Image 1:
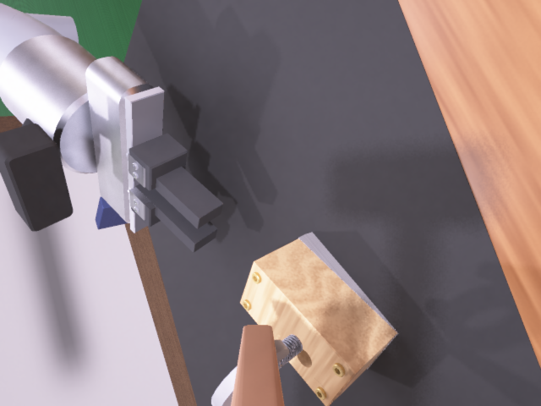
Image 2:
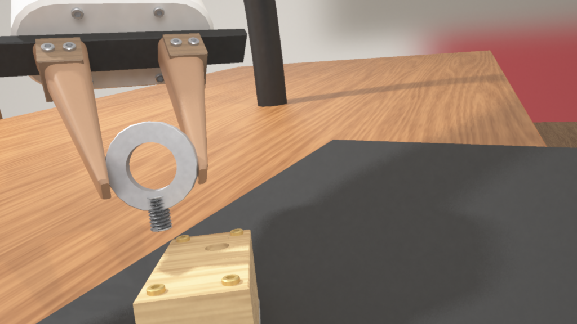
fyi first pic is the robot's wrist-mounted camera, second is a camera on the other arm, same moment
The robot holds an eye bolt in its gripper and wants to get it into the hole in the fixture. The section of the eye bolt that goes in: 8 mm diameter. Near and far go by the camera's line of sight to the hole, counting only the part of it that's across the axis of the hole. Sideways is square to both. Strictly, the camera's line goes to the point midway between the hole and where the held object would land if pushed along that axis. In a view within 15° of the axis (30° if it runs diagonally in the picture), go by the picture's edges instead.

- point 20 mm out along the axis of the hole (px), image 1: (271, 384)
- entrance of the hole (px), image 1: (304, 358)
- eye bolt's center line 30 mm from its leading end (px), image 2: (150, 148)
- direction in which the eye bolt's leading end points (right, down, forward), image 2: [0.10, 0.99, 0.12]
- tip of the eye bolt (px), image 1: (296, 342)
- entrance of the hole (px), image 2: (217, 246)
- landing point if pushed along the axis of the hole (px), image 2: (165, 255)
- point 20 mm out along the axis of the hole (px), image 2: (210, 195)
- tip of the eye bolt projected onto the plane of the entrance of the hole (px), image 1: (312, 330)

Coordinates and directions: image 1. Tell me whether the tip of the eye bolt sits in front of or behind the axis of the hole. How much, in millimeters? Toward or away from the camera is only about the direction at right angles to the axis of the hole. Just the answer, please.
in front, 17.9 mm

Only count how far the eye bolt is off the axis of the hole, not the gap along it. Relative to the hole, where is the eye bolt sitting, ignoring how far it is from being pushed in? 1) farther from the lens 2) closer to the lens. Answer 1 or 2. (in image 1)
2

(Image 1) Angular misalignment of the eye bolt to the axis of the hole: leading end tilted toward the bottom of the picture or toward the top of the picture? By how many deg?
0 degrees

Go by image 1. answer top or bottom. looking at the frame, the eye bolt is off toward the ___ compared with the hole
top

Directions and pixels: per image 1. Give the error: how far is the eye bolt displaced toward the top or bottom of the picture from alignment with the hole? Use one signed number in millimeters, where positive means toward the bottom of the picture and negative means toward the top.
-6.8 mm
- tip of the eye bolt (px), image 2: (161, 228)
